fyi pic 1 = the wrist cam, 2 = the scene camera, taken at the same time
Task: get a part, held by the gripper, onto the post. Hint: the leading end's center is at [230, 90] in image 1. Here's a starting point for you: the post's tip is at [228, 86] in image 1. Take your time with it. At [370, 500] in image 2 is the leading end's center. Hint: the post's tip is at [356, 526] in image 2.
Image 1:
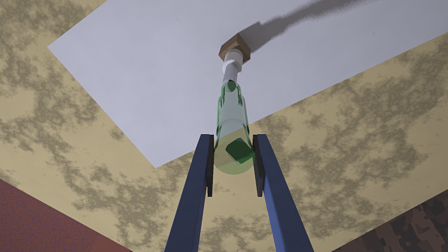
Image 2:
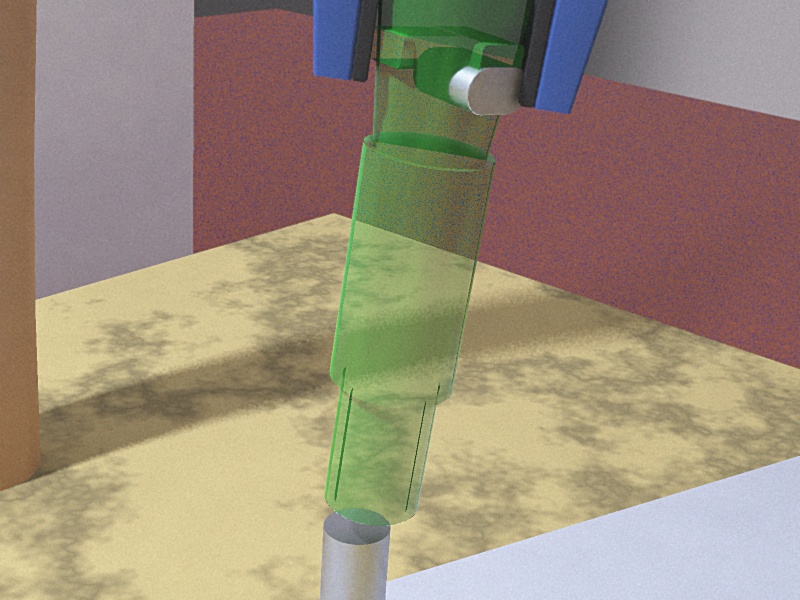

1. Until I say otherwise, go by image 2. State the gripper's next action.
Swing the part's rear end 5° to the left, pivoting on its leading end. Move the part 2.3 mm to the left and 1.3 mm away from the viewer. Then slide it straight on.
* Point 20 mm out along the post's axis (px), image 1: [227, 96]
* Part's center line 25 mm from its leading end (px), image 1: [231, 104]
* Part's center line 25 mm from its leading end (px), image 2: [391, 376]
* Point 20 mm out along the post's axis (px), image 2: [362, 429]
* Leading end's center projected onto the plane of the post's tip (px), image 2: [368, 530]
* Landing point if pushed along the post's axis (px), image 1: [231, 87]
